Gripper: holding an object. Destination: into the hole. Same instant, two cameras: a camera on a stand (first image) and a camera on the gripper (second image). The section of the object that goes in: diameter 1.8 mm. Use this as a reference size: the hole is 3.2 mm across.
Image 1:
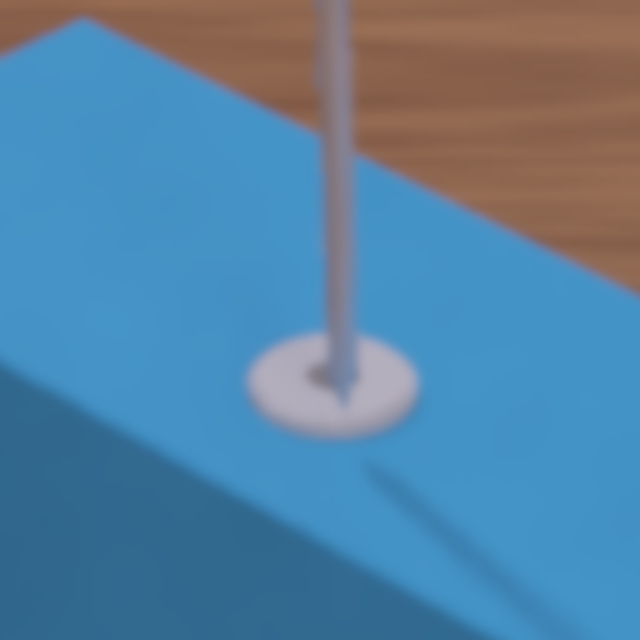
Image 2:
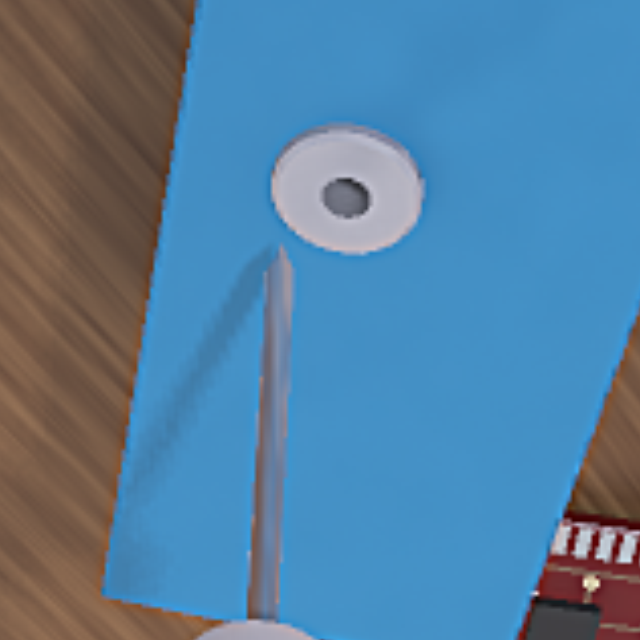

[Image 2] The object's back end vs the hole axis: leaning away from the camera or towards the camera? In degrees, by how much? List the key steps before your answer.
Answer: If it were straight, the object would be seen about 43° from end-on
It's seen about 37° from end-on
Its back end leans 43 - 37 = 6° towards the camera, so its leading end points away from the camera
=> Towards, 6°
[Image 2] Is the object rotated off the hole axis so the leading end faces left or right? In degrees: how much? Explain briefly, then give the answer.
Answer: Leading end at (281, 247)
30 mm back along its center line: (264, 569)
If it were straight, that would be at (230, 604)
The difference has a component of 29.3 px right
At about 17.13 px/mm, that's 29.3 / 17.13 = 1.7 mm
Its back end leans asin(1.7 / 30) = 3° that way, so its leading end points left
=> Left, 3°
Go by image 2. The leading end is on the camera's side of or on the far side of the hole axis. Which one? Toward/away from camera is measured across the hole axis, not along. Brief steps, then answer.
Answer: Image 2: leading end at (281, 247), hole at (346, 198)
Image 1: leading end at (344, 410), hole at (332, 375)
Let g be the gap along the axis, d the offset away from image 2's camera, and s the offset to the right in image 2
s ≈ -3.6 mm
In image 2 it looks 3.6 mm out along the axis: 0.66 g + 0.75 d + 0.01 s = 3.6
In image 1 it looks -1.9 mm out along the axis: 0.85 g - 0.34 d + 0.41 s = -1.9
Solving: g = 1.1 mm, d = 3.9 mm
=> Far side
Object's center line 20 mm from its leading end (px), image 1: (334, 76)
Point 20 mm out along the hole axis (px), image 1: (340, 63)
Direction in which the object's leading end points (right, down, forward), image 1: [0.04, 0.83, 0.56]
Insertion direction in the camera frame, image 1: [0.00, 0.76, 0.65]
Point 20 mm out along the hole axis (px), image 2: (316, 430)
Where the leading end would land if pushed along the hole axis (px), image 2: (283, 235)
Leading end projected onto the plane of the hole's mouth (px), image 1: (343, 426)
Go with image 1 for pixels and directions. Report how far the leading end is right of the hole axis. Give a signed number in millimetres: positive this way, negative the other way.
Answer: 0.7
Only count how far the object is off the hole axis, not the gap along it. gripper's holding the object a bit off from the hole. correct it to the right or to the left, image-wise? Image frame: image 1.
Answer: to the left
